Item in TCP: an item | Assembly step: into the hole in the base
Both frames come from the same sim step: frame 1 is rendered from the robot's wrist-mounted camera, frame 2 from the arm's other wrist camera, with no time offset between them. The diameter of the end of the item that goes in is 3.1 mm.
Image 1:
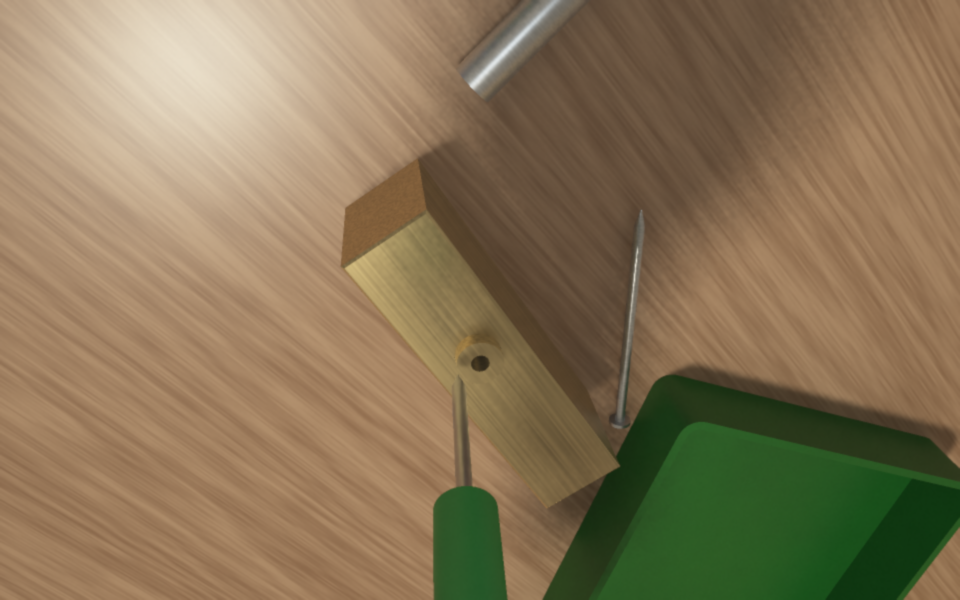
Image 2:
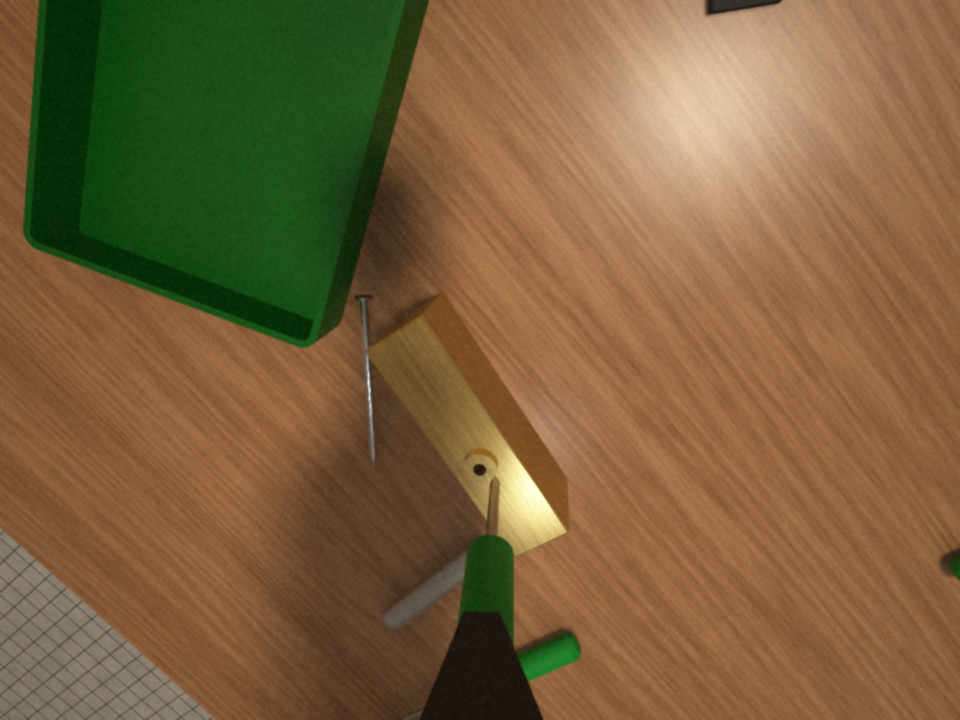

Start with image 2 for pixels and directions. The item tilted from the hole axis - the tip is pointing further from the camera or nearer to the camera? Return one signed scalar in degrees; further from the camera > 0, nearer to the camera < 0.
2.7

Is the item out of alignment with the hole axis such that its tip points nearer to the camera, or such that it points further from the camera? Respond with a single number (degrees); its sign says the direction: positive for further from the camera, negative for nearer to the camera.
2.7

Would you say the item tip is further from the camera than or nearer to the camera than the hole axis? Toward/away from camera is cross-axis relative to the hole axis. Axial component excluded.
nearer

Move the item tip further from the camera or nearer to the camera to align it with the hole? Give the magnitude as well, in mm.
further, 1.2 mm

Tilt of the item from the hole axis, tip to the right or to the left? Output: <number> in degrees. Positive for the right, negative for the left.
-3.3

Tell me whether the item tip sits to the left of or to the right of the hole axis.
right

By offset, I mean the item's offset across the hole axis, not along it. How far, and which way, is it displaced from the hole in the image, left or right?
5.2 mm right
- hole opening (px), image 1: (480, 363)
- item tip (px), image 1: (458, 375)
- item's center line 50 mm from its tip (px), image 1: (467, 552)
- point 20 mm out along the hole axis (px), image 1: (492, 416)
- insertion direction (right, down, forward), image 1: [-0.12, -0.46, 0.88]
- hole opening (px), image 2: (479, 469)
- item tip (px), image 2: (495, 476)
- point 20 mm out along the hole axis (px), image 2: (470, 504)
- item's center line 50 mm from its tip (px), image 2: (488, 580)
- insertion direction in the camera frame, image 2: [0.12, -0.31, 0.94]
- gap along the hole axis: 3.8 mm
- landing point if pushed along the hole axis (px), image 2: (496, 470)
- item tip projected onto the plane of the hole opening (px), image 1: (456, 365)

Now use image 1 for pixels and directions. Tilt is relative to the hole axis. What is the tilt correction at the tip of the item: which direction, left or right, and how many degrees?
Left, 4.0°
